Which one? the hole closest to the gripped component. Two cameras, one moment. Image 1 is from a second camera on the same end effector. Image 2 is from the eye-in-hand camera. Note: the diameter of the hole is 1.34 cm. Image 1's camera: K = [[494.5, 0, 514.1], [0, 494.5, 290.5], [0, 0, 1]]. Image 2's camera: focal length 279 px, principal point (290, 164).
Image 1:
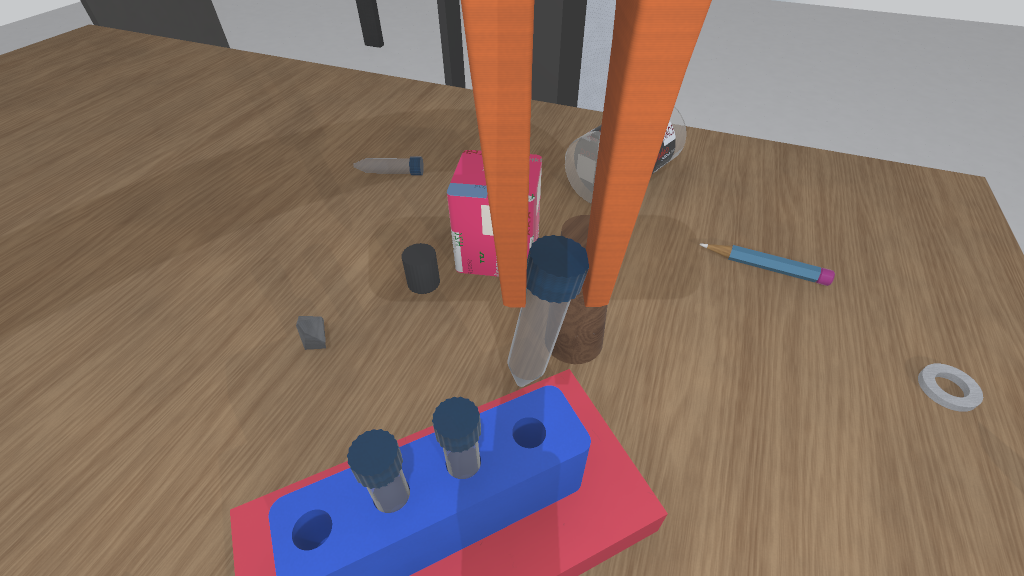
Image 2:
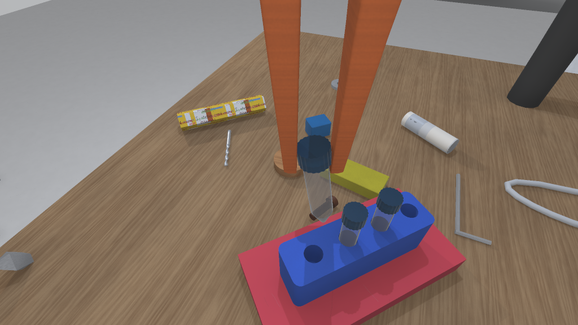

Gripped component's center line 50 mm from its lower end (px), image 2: (315, 160)
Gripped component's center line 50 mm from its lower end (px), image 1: (552, 279)
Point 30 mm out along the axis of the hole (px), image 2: (316, 230)
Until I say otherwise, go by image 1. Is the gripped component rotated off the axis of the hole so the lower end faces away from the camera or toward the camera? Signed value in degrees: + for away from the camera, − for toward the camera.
0
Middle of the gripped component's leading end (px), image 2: (323, 220)
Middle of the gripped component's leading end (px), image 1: (520, 382)
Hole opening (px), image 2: (313, 253)
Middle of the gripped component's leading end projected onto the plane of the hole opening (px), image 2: (318, 250)
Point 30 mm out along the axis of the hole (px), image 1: (531, 390)
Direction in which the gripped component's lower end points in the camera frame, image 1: [-0.16, 0.68, 0.72]
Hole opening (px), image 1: (529, 432)
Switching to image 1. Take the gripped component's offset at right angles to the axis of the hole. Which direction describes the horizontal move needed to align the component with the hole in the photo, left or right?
Right
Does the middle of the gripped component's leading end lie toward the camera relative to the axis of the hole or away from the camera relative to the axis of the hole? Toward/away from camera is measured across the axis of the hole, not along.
Toward
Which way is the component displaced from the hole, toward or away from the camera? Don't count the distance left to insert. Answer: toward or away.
toward
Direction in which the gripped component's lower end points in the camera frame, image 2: [0.16, 0.70, 0.70]
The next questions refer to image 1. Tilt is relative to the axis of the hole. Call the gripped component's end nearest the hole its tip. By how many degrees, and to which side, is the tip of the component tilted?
9° to the left
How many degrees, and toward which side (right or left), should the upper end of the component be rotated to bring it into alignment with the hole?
9° to the left
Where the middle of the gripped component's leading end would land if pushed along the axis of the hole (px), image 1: (520, 437)
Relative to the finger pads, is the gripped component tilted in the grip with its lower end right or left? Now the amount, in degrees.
Left, 9 deg
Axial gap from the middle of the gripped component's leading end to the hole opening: 38.0 mm
